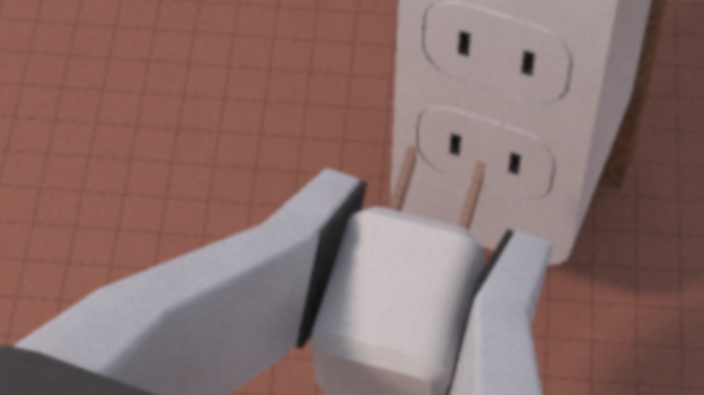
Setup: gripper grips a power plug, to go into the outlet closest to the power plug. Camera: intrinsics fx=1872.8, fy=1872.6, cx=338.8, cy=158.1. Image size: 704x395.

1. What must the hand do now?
Swing the power plug's rear end 6.5° left and 6.2° closer to the camera, pivoting on its tip. Then guide it straight in.
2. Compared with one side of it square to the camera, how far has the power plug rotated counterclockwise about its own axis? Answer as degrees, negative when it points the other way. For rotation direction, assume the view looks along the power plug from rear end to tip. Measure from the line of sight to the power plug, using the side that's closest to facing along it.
7.3
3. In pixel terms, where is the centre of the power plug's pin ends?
(446, 161)
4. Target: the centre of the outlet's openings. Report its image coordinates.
(495, 53)
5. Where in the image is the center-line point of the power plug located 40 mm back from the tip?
(386, 360)
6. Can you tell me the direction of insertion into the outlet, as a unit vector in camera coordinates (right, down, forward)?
[0.37, -0.76, 0.53]
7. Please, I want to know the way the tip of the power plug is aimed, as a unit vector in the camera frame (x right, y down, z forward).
[0.28, -0.85, 0.44]
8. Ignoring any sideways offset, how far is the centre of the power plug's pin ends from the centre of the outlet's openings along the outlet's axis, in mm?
26.6 mm
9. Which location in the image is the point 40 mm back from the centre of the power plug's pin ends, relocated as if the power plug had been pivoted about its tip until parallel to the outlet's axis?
(365, 340)
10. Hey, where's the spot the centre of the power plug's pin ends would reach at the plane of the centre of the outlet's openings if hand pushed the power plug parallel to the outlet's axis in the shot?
(494, 53)
